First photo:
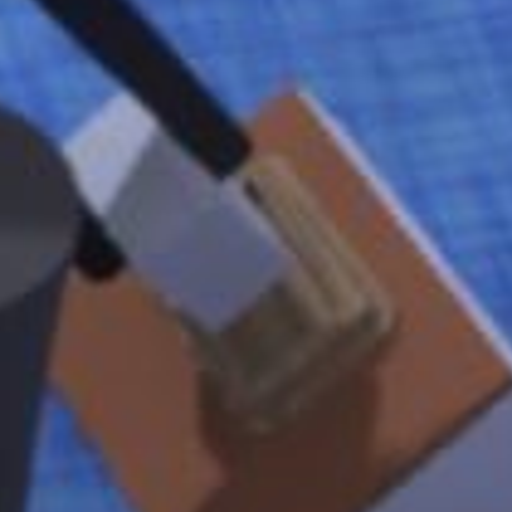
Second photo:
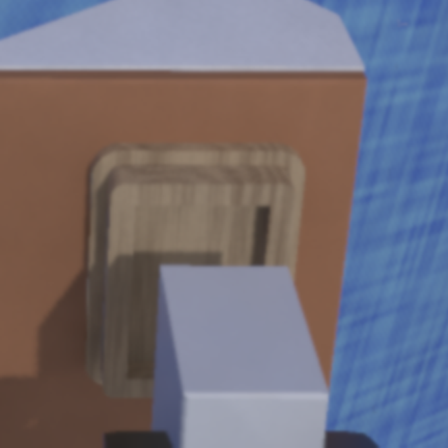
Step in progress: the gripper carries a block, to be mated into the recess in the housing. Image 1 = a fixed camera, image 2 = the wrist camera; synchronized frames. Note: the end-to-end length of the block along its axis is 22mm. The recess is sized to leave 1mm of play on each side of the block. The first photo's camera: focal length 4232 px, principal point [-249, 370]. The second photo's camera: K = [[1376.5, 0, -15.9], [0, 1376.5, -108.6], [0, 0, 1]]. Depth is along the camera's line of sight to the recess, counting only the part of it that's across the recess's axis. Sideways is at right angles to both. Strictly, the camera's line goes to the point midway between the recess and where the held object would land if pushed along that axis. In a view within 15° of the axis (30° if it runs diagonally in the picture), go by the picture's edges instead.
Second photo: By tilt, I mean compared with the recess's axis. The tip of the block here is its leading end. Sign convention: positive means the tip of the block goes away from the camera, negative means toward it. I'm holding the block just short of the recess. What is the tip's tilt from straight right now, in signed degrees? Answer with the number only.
1.8

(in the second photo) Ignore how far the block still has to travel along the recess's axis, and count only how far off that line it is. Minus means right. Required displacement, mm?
1 mm
